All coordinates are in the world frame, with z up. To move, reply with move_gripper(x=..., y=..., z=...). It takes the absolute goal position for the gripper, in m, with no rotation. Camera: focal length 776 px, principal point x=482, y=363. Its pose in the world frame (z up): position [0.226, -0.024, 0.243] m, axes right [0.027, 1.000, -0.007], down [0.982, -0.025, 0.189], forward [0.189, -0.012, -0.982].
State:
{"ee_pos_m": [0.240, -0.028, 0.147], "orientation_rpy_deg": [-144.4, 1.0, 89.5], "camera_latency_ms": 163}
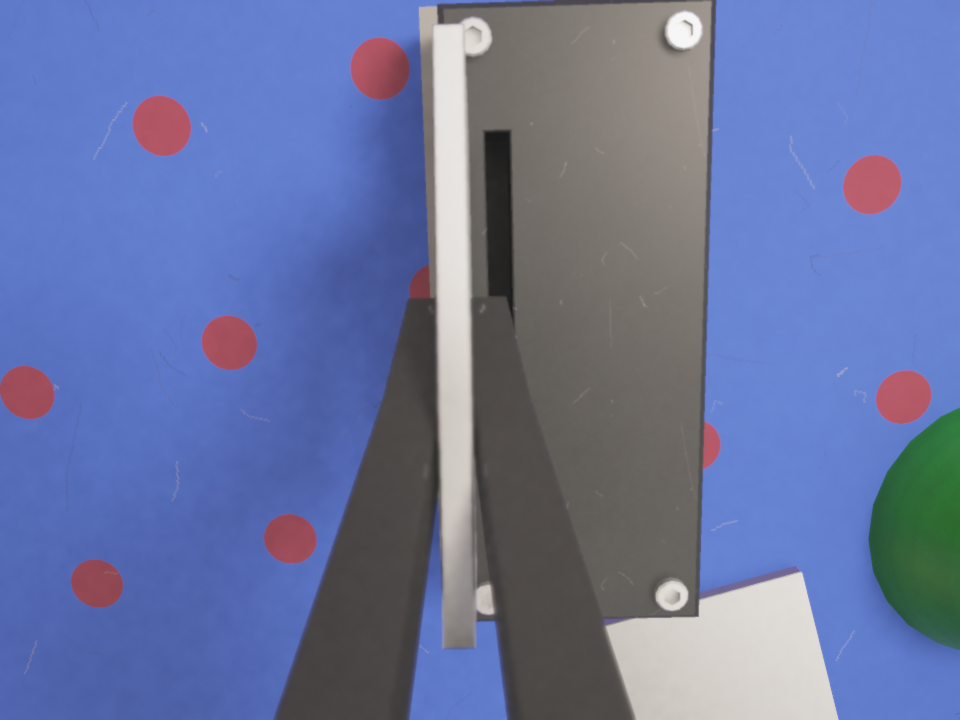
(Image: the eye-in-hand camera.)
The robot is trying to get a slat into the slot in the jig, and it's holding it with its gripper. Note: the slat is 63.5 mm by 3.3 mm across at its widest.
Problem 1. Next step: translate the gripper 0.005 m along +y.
move_gripper(x=0.240, y=-0.023, z=0.147)
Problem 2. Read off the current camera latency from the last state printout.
163 ms
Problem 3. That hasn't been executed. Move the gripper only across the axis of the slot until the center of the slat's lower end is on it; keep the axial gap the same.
move_gripper(x=0.238, y=-0.022, z=0.147)
